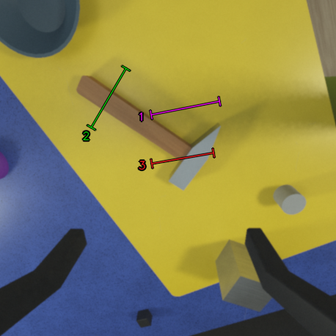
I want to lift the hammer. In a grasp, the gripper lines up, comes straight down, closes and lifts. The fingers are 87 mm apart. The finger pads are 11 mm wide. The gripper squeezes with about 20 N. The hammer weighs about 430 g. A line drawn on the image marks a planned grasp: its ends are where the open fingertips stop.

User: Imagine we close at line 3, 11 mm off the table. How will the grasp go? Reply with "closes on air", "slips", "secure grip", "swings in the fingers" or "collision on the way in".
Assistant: secure grip
